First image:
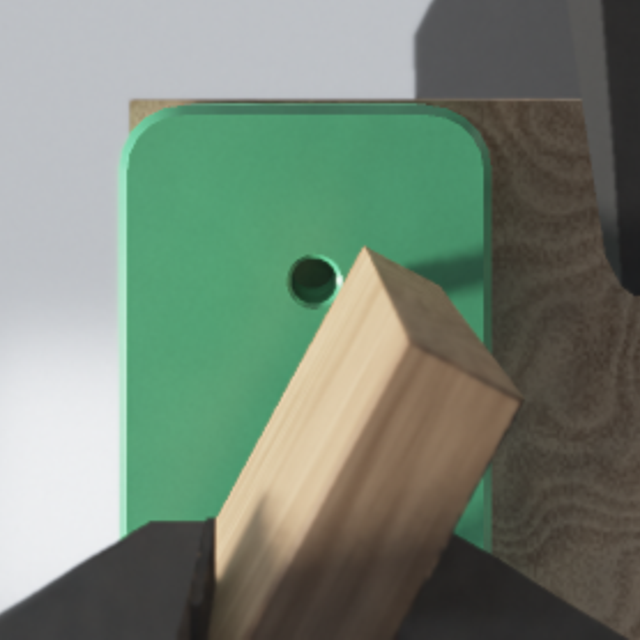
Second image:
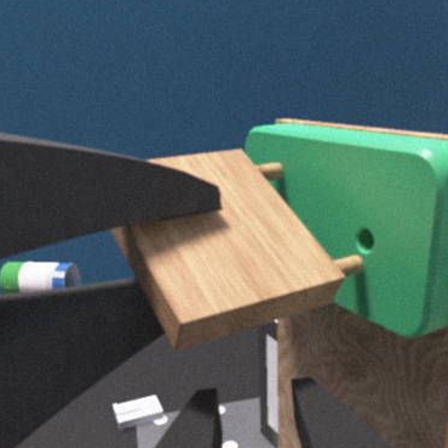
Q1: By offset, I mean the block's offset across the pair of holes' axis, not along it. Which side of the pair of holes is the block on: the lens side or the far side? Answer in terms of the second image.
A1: the lens side
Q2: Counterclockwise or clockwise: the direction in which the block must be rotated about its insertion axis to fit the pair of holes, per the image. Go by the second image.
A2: counterclockwise
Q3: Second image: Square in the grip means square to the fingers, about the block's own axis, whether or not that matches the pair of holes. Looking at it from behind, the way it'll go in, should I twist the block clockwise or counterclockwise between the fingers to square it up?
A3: counterclockwise
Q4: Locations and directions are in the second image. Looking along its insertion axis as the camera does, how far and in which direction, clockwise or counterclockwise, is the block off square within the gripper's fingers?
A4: It's 28.2° clockwise off square in the fingers.
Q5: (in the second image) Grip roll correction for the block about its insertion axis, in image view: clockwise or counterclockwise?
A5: counterclockwise
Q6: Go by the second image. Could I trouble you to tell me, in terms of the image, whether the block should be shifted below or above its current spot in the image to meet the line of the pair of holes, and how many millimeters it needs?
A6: Below, 2.7 mm
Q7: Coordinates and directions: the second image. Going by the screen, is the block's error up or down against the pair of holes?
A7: The error is up on the screen.
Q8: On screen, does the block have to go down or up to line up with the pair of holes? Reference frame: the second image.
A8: Down
